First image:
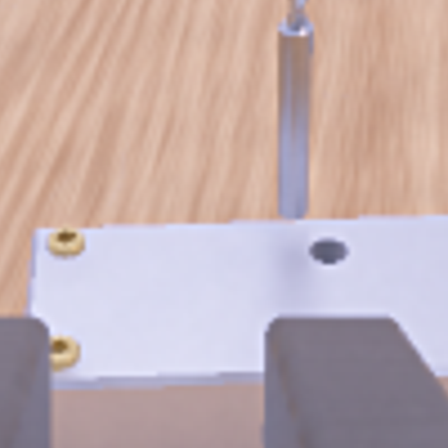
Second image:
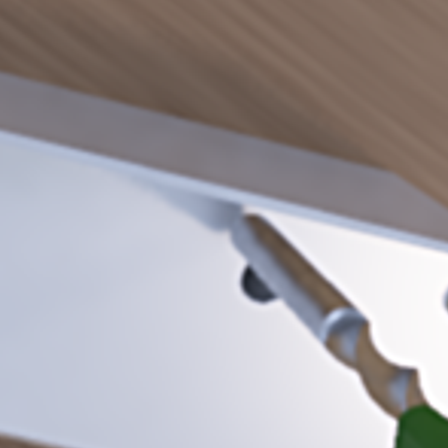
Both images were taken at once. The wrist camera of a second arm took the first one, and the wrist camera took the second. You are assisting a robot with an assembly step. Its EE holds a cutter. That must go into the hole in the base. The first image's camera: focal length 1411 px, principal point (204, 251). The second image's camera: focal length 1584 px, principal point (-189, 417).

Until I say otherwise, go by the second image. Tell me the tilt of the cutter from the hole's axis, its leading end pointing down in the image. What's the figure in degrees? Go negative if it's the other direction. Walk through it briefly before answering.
Leading end at (249, 232)
30 mm back along its center line: (337, 324)
If it were straight, that would be at (340, 322)
The difference has a component of 1.5 px down in the image
At about 10.21 px/mm, that's 1.5 / 10.21 = 0.1 mm
Its back end leans asin(0.1 / 30) = 0° that way
=> 0
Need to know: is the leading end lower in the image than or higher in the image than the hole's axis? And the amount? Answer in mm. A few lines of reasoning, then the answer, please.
Leading end at (249, 232), hole at (266, 279)
Gap along the axis ≈ 3.3 mm
Pushed straight in, it lands at (241, 224)
Its miss has a component of 55.5 px up in the image
Scale that way ≈ 8.53 px/mm
Offset = 55.5 / 8.53 = 6.5 mm
=> 6.5 mm higher
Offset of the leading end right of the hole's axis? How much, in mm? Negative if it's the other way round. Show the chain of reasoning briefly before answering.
Leading end at (249, 232), hole at (266, 279)
Gap along the axis ≈ 3.3 mm
Pushed straight in, it lands at (241, 224)
Its miss has a component of 31.1 px left
Scale that way ≈ 8.74 px/mm
Offset = 31.1 / 8.74 = 3.6 mm
=> -3.6
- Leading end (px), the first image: (292, 212)
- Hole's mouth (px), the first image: (328, 250)
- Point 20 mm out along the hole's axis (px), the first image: (334, 140)
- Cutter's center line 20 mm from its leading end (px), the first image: (294, 102)
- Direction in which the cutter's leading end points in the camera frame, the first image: [0.02, 0.77, 0.64]
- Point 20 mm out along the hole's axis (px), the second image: (323, 339)
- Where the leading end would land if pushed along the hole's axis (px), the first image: (291, 229)
